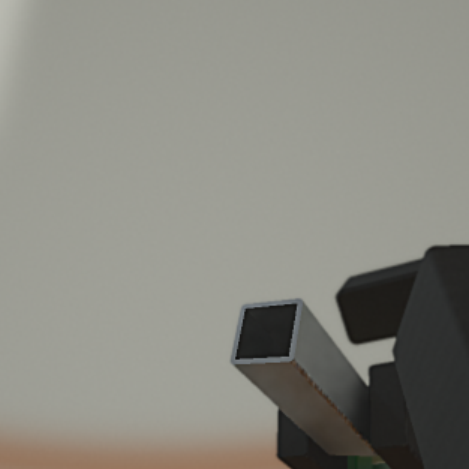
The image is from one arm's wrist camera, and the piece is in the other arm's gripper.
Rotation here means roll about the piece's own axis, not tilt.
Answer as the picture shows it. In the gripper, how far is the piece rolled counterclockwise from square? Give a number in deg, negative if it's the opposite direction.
-8
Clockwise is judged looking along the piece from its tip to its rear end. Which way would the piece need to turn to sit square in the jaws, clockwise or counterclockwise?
Counterclockwise
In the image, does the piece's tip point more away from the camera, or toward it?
Toward
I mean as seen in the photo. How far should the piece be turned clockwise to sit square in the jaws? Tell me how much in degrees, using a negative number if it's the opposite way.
-8
